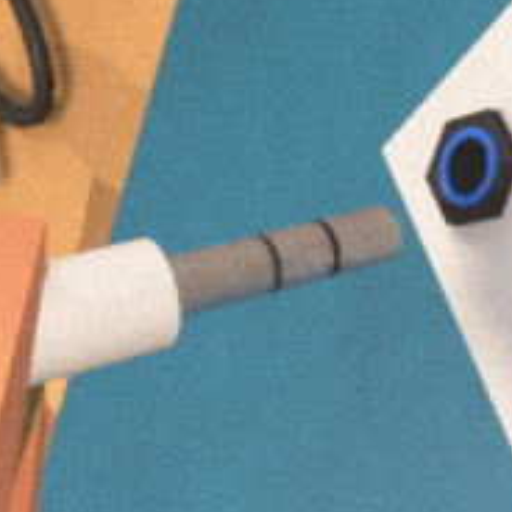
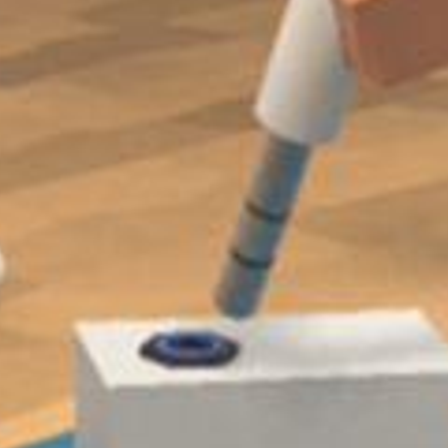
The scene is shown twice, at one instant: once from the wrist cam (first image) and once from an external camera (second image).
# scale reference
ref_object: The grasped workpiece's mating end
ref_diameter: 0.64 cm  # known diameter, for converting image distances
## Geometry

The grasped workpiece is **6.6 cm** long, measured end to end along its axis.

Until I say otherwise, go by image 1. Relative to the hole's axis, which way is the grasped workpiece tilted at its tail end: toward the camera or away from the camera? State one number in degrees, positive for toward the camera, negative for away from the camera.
-3

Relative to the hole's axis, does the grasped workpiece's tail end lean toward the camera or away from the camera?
Away

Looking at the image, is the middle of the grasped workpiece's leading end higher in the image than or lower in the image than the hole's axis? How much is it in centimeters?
Lower, 0.9 cm

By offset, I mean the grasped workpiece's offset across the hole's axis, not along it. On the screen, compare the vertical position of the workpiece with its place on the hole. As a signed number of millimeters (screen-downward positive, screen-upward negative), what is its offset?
+9 mm

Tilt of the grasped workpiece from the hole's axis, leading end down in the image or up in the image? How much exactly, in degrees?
Up, 22 deg

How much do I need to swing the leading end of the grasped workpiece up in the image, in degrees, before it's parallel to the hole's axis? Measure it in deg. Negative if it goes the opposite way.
-22

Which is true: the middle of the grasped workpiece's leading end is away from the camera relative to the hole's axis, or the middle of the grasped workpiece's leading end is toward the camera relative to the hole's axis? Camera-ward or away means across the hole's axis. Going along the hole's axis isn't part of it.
Away

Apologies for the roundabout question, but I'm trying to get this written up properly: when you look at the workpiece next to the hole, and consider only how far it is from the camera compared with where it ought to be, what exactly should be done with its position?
Move it closer to the camera
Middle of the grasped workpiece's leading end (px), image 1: (390, 231)
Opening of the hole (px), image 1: (467, 166)
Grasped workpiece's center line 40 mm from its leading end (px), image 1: (62, 316)
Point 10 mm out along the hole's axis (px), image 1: (403, 149)
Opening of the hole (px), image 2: (189, 344)
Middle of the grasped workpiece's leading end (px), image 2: (232, 310)
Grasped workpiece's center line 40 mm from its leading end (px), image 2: (320, 53)
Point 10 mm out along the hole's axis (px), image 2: (190, 273)
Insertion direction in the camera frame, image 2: [-0.04, 0.90, 0.43]
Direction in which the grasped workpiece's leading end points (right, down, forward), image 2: [-0.32, 0.72, 0.61]
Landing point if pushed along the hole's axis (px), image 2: (232, 361)
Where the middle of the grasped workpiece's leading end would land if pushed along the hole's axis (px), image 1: (436, 240)

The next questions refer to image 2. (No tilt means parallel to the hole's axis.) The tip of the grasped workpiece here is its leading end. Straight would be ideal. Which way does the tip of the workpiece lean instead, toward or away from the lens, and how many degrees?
Away from the lens, 16°

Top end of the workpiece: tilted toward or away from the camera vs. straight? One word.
toward
